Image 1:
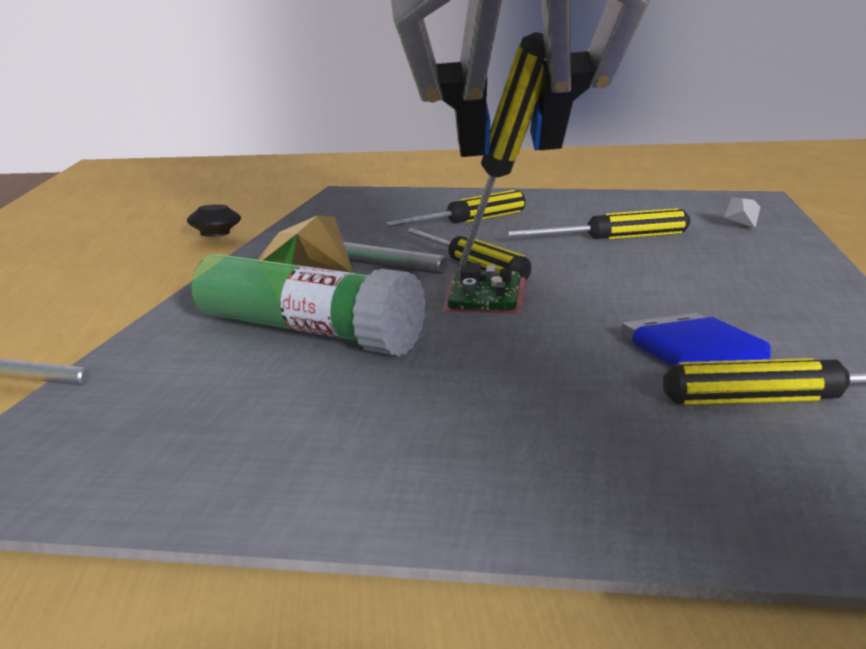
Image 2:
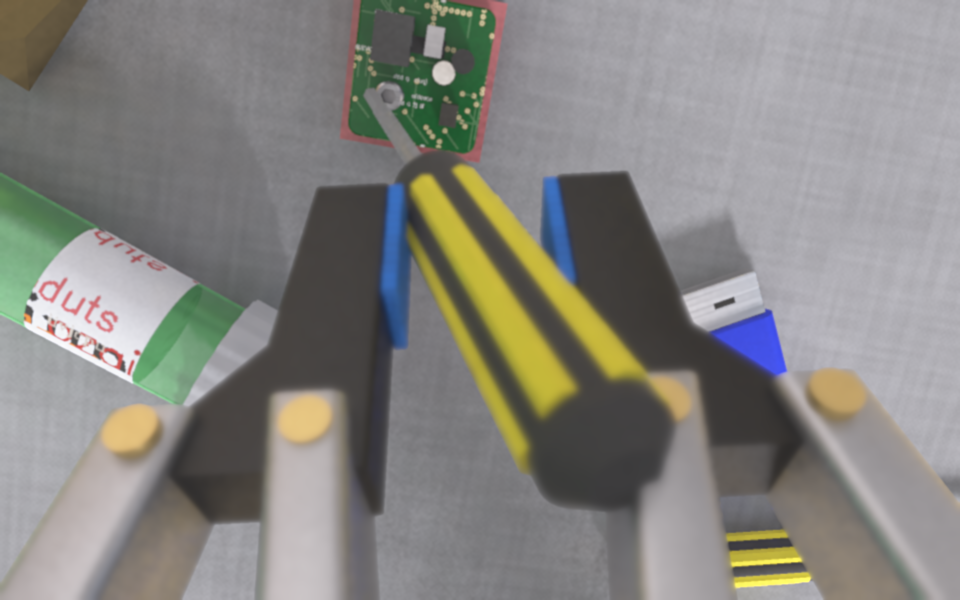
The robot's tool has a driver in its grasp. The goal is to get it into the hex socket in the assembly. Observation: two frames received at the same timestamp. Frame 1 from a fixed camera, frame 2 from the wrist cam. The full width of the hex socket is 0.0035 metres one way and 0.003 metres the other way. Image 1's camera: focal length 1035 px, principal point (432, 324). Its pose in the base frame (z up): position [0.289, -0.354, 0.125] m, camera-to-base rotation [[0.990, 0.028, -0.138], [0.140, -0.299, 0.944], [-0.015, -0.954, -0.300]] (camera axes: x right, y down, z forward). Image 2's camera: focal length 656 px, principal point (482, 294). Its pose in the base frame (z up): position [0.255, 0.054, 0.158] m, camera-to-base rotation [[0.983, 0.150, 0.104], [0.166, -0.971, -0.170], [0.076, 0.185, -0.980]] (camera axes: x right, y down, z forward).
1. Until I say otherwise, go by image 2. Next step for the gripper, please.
Tilt the driver's back end 16.4° left and 12.1° up in the image, pivoting on its tip. Turn it 12.9° clockwise, as seen from its back end. Move the driver 2.9 mm right and 0.9 mm down in the image. Then guide it straight in.
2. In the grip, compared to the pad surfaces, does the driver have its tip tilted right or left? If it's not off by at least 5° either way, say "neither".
Left
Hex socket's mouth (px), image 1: (469, 280)
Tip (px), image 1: (462, 264)
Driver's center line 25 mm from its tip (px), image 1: (478, 216)
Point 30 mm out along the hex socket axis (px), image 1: (467, 214)
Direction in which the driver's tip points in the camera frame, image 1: [-0.25, 0.75, 0.62]
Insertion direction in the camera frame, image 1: [0.04, 0.88, 0.47]
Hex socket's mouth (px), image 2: (388, 96)
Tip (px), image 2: (370, 94)
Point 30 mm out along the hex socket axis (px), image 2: (372, 109)
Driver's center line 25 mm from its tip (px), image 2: (398, 136)
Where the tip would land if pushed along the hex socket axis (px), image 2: (374, 92)
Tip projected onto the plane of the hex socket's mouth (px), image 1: (462, 280)
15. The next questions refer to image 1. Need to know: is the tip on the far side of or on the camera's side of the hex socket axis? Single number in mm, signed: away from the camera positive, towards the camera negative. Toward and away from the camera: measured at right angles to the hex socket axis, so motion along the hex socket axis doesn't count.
0.7
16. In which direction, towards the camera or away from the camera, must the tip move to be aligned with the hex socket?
Towards
